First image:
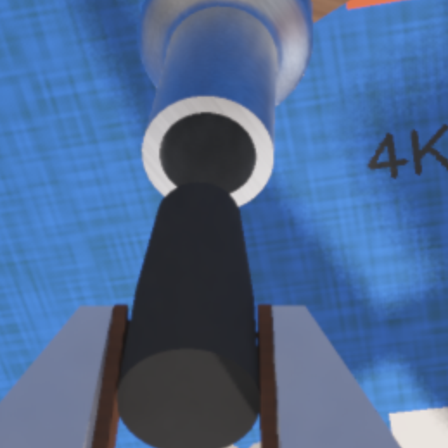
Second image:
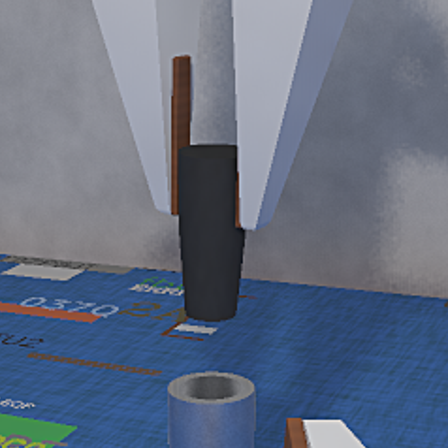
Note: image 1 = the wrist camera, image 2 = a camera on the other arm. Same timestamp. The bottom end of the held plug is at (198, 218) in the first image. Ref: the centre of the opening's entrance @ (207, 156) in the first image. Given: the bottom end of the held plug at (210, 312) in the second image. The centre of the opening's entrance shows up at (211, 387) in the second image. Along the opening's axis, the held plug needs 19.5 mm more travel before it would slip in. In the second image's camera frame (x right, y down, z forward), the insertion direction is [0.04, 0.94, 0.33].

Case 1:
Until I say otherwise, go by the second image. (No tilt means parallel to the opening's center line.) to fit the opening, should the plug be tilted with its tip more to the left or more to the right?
right
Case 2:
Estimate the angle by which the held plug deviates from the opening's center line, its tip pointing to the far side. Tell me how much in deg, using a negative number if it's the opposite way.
2
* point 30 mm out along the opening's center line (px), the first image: (192, 258)
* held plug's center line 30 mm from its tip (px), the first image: (191, 349)
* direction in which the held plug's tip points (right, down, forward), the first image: [0.00, -0.56, 0.83]
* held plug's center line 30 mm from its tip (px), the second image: (213, 192)
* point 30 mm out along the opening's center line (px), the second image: (209, 271)
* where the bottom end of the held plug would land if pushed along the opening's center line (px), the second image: (211, 387)
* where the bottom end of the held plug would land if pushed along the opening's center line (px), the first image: (208, 155)
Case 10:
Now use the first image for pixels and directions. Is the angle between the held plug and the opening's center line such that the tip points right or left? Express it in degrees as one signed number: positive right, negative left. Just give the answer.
-3
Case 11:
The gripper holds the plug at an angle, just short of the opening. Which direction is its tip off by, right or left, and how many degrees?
Left, 3 degrees
